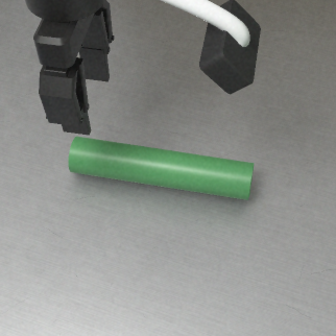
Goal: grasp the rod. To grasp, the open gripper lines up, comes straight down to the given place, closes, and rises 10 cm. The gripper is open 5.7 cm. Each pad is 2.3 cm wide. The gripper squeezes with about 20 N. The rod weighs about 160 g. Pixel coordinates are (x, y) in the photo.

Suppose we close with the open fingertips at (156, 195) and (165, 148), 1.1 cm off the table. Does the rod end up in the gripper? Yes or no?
Yes
